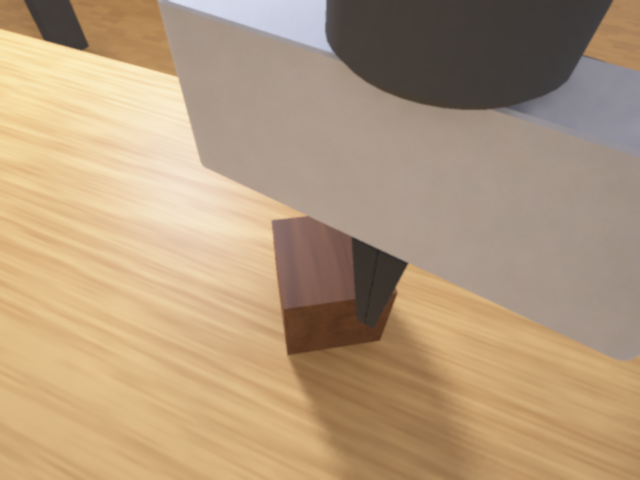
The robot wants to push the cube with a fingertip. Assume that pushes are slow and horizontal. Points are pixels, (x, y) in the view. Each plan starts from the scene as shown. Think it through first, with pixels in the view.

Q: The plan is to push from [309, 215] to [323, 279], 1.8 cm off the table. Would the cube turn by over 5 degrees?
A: Center of mass: [327, 282]
The line of the push goes through the center of mass.
That leaves almost no lever to turn it.
Answer: No

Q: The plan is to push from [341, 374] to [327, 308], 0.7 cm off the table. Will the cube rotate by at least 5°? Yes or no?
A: Center of mass: [327, 282]
The line of the push goes through the center of mass.
That leaves almost no lever to turn it.
Answer: No
